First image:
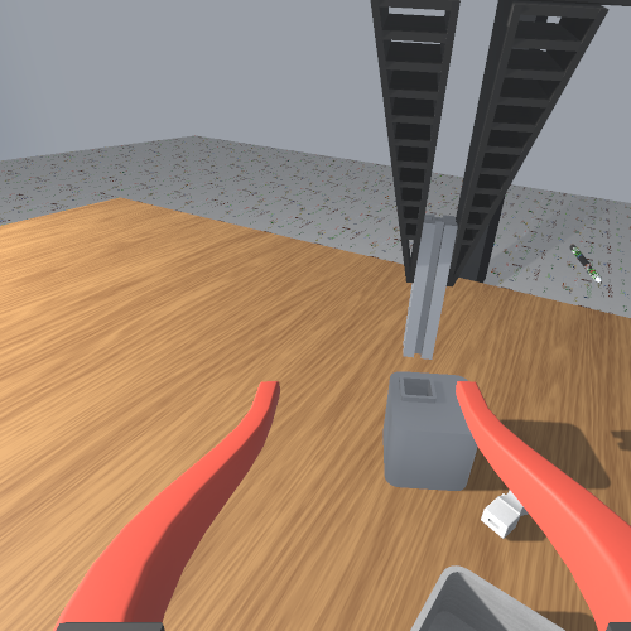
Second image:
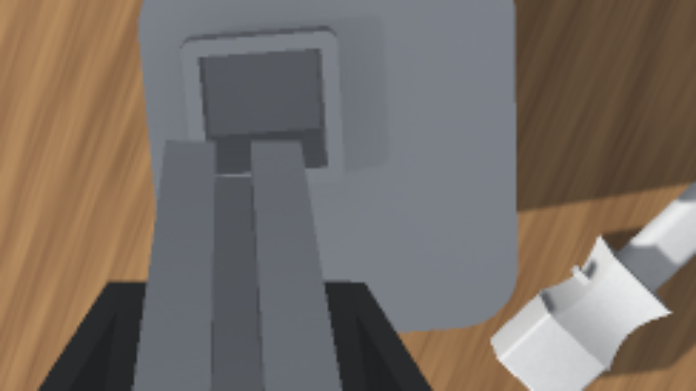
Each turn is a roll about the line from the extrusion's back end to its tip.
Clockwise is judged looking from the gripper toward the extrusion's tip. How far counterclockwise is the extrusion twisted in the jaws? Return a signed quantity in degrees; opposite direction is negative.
0
